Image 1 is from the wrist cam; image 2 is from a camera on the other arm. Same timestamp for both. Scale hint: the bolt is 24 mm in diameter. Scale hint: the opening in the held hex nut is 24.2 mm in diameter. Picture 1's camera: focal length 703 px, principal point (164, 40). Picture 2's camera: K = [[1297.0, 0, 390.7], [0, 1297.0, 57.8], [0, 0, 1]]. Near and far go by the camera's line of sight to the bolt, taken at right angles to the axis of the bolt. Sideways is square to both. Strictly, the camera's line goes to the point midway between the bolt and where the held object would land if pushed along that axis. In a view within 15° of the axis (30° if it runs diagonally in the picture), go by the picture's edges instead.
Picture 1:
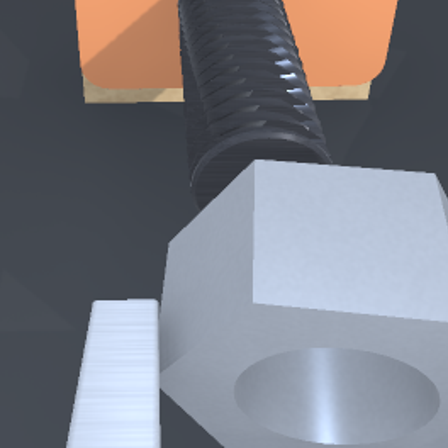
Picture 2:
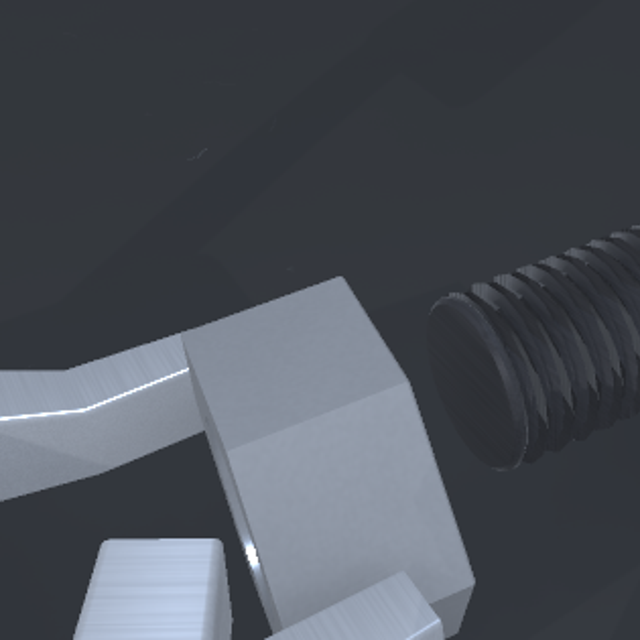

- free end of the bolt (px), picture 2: (468, 385)
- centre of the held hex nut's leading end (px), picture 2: (401, 452)
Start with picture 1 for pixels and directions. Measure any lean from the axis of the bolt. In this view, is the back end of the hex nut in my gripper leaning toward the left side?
Yes
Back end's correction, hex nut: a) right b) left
a
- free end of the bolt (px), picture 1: (263, 190)
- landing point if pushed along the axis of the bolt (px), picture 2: (496, 411)
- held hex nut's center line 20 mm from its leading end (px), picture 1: (333, 396)
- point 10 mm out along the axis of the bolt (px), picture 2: (400, 413)
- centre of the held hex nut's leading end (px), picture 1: (323, 255)
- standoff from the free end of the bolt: 13.5 mm
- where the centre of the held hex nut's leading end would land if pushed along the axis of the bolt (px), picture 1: (306, 187)
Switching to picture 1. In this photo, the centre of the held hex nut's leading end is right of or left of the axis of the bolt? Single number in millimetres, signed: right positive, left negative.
6.7
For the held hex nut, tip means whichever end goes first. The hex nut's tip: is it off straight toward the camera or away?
Toward, by 4°.
